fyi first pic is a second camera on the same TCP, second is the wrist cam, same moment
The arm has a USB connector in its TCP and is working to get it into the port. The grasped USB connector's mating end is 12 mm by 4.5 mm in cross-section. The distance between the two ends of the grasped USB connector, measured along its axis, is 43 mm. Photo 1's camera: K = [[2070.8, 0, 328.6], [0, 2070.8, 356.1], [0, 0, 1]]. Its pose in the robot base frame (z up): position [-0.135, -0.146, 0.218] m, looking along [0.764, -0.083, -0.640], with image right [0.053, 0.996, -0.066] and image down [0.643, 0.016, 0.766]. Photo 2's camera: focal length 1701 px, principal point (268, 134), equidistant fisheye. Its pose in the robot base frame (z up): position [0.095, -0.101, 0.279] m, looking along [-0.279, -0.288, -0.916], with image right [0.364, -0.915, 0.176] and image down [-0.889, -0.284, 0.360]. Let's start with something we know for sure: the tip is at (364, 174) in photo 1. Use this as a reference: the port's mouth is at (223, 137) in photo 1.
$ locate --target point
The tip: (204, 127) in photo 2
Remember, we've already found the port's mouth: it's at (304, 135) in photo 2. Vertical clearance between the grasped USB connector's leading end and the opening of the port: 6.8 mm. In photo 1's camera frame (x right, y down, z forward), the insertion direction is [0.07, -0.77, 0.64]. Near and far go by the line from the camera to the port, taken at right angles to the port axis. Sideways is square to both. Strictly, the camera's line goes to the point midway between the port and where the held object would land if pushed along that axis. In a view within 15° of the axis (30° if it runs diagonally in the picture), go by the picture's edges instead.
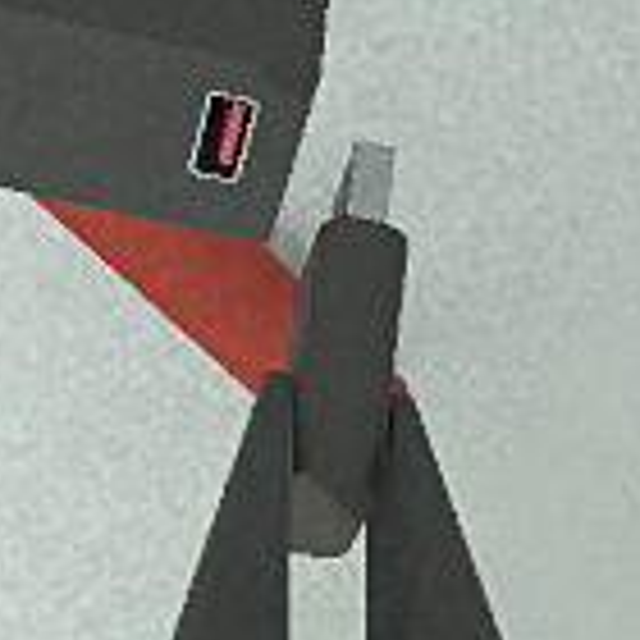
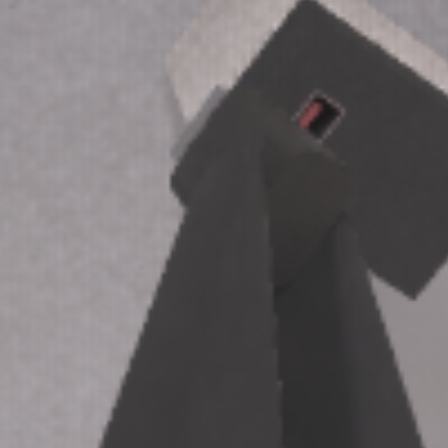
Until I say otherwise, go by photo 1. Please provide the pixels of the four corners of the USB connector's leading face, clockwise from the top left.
(356, 137), (397, 146), (371, 209), (332, 200)
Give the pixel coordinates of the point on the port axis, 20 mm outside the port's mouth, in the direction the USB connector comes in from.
(204, 269)
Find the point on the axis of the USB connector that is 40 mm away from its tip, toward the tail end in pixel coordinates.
(320, 494)
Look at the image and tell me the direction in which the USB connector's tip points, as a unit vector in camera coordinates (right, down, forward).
[0.12, -0.84, 0.53]
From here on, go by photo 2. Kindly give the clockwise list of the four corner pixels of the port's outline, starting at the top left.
(316, 93), (342, 111), (291, 176), (265, 159)
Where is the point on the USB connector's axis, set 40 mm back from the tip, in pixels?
(285, 213)
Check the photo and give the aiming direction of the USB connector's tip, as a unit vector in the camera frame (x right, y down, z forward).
[-0.28, -0.26, 0.93]
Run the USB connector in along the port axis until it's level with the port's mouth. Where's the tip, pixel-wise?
(198, 110)
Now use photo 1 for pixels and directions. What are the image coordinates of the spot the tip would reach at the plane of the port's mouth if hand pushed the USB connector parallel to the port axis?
(367, 131)
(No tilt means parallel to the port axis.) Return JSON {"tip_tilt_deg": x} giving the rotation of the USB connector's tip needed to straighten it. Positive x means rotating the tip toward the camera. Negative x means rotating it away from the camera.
{"tip_tilt_deg": -7.7}
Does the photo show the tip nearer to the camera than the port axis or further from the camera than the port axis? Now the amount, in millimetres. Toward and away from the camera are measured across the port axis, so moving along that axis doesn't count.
Nearer, 3.5 mm
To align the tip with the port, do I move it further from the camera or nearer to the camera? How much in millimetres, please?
Further, 3.5 mm
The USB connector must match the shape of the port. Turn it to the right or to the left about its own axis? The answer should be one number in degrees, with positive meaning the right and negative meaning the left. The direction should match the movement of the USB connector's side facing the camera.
0.0
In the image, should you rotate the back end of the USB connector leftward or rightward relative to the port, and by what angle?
Rightward, 2.3°
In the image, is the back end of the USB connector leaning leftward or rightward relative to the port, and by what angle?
Leftward, 2.3°
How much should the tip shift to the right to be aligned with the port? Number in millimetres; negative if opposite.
-16.0
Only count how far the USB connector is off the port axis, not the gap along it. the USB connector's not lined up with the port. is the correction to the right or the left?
to the left
